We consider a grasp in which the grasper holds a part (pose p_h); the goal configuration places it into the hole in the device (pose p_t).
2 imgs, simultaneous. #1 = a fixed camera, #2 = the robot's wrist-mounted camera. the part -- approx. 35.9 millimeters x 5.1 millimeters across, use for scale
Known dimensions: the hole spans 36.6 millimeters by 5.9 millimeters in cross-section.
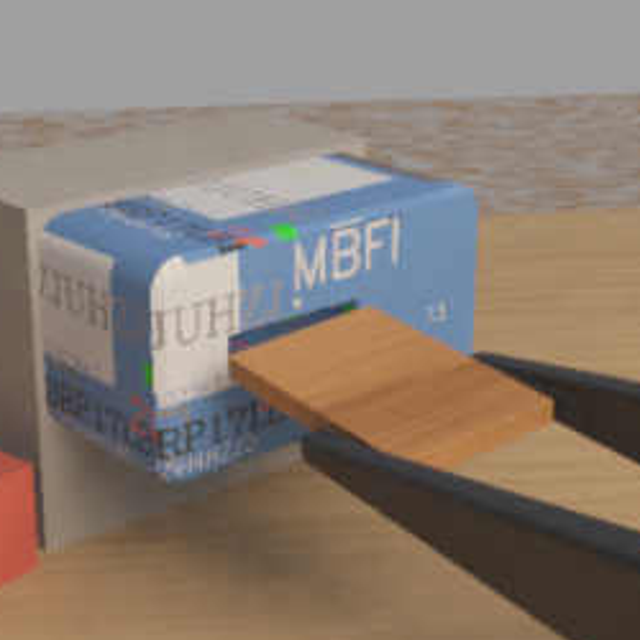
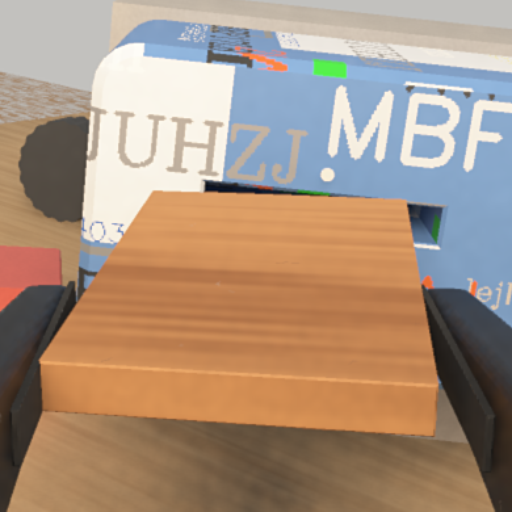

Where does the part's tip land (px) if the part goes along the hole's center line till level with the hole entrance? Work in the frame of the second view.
[274, 193]
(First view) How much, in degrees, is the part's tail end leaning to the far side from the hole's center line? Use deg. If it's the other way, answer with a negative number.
-4.2
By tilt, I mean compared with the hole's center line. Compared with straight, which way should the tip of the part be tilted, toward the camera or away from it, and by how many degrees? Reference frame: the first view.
Toward the camera, 4.2°
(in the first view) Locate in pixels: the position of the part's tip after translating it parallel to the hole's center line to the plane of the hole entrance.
[269, 328]
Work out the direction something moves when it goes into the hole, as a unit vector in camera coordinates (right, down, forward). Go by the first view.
[-0.67, -0.26, 0.69]
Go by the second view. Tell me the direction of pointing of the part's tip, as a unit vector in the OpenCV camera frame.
[0.14, -0.28, 0.95]
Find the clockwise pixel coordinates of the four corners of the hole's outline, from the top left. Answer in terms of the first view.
[229, 337], [359, 299], [358, 324], [230, 363]
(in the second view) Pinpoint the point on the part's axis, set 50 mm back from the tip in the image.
[240, 365]
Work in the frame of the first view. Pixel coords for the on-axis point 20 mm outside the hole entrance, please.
[360, 356]
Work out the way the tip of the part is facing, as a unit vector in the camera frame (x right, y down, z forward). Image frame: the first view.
[-0.59, -0.32, 0.74]
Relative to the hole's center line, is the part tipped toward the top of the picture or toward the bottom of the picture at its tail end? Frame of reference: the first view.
down
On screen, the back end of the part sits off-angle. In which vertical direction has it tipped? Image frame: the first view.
Down
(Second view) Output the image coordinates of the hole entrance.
[321, 214]
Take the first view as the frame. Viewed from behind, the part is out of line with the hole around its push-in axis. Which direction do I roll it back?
Clockwise
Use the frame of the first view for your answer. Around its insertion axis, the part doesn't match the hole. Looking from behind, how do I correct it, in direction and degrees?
Clockwise by 6.0°
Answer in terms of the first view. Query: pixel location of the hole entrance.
[296, 330]
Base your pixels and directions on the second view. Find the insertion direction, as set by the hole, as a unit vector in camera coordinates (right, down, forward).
[0.03, -0.25, 0.97]
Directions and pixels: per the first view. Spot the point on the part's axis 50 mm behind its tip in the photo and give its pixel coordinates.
[455, 429]
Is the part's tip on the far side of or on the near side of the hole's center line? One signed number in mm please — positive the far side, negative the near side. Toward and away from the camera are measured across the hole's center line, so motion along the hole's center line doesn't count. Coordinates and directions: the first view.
-8
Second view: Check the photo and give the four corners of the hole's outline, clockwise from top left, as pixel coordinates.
[204, 183], [443, 208], [437, 245], [200, 220]
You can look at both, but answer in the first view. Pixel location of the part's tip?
[300, 340]
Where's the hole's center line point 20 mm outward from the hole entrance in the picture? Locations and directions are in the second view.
[334, 254]
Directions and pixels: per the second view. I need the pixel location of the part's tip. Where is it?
[277, 211]
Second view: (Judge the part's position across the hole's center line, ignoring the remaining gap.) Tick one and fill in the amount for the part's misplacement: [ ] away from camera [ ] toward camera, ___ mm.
Toward camera, 5 mm
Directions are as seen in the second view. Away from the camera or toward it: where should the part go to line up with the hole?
Away from it
